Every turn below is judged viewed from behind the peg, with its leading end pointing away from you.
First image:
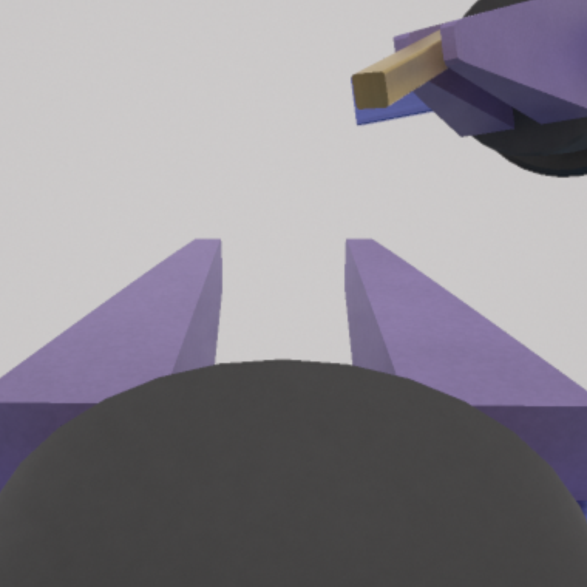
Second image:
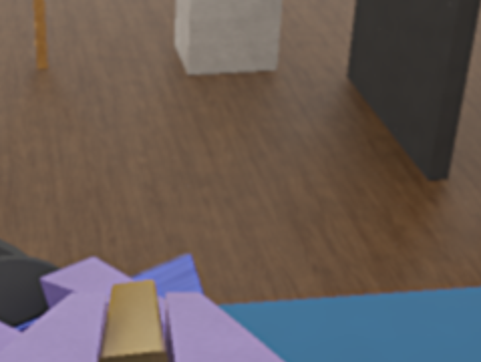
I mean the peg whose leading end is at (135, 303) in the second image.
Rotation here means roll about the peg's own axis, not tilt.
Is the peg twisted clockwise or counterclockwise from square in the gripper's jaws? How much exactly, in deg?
counterclockwise, 7 degrees
